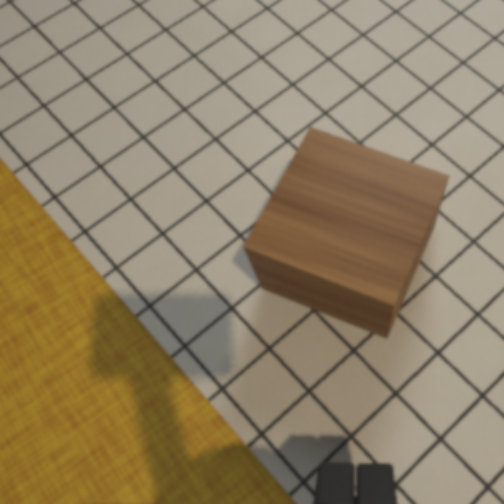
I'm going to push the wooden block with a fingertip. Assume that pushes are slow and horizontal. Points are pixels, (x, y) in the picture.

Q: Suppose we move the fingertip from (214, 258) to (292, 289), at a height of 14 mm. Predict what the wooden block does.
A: It slides, and turns counterclockwise by about 30° (seen from above).
